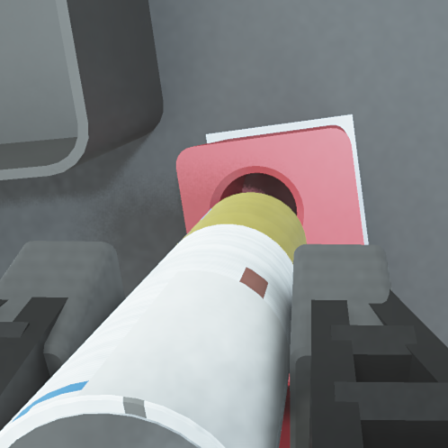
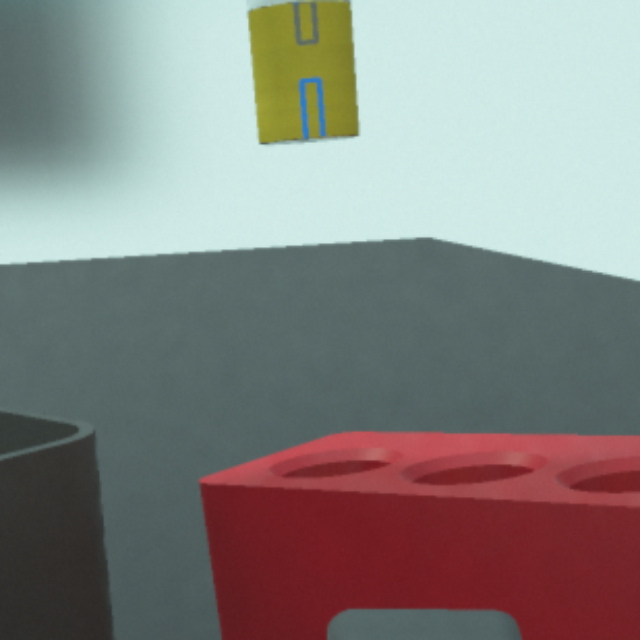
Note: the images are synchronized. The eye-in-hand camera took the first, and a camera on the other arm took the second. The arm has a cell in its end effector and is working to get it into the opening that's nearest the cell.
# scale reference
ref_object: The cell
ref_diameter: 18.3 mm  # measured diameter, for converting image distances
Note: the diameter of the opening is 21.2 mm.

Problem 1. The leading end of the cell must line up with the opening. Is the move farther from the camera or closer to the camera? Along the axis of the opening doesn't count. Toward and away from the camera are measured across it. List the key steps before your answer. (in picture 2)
Picture 2: tip at [309, 141], opening at [335, 462]
Picture 1: tip at [251, 246], opening at [256, 213]
Let g be the gap along the axis, d the offset away from picture 2's camera, and s the offset to the right in picture 2
s ≈ 2.2 mm
In picture 2 it looks 58.3 mm out along the axis: 0.98 g + 0.19 d = 58.3
In picture 1 it looks 4.7 mm out along the axis: 0.21 g - 0.97 d + 0.08 s = 4.7
Solving: g = 58.0 mm, d = 7.9 mm
So: Closer

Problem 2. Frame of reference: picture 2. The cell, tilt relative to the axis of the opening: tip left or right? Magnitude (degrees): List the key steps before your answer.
Tip at [309, 141]
20 mm back along its center line: [300, 24]
If it were straight, that would be at [295, 25]
The difference has a component of 4.8 px right
At about 5.66 px/mm, that's 4.8 / 5.66 = 0.8 mm
Its tail end leans asin(0.8 / 20) = 2° that way, so its tip points left
So: Left, 2 deg

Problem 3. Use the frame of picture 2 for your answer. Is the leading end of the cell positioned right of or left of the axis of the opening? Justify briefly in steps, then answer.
Tip at [309, 141], opening at [335, 462]
Gap along the axis ≈ 57.9 mm
Pushed straight in, it lands at [345, 453]
Its miss has a component of 11.6 px right
Scale that way ≈ 5.34 px/mm
Offset = 11.6 / 5.34 = 2.2 mm
So: Right

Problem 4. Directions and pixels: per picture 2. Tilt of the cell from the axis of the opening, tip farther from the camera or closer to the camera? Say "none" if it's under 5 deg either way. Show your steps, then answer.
If it were straight, the cell would be seen about 93° from end-on
It's seen about 92° from end-on
Its tail end leans 93 - 92 = 1° closer to the camera, so its tip points farther from the camera
So: none
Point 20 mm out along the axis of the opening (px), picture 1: [245, 227]
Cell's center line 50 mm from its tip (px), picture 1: [175, 406]
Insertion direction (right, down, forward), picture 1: [0.04, -0.12, 0.99]
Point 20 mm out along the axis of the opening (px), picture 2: [322, 355]
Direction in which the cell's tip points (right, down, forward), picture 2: [0.08, 0.97, 0.25]
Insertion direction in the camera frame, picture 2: [0.12, 0.97, 0.21]
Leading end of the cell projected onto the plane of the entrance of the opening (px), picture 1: [282, 198]
